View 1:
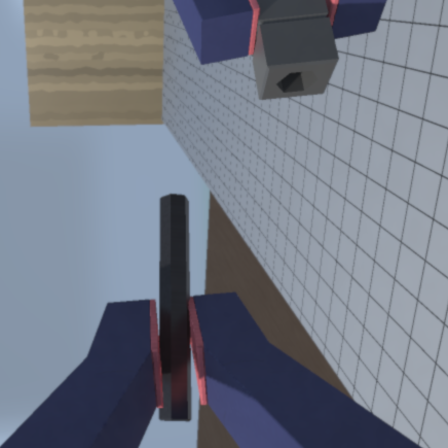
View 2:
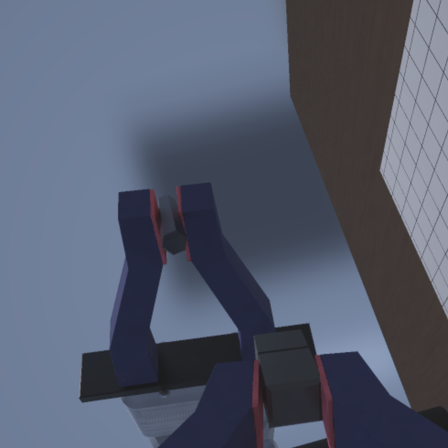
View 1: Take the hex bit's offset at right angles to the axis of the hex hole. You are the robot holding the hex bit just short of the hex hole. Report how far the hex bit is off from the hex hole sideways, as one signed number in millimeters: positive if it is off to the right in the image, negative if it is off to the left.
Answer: -27.0 mm
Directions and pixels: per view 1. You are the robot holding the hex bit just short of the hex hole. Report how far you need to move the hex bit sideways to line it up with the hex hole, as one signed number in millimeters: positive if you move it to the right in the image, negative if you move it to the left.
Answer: +27.0 mm
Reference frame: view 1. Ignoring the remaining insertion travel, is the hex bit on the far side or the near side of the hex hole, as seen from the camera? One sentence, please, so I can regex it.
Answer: It is on the far side.
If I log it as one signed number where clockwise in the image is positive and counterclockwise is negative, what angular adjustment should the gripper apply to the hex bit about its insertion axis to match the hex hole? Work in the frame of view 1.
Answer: -17°
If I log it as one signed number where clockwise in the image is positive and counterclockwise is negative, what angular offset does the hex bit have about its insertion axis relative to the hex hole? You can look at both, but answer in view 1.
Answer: 17°
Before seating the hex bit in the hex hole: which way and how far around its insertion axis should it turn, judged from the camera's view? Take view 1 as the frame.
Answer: counterclockwise 17°
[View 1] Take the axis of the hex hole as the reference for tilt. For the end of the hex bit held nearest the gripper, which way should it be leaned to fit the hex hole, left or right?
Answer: right
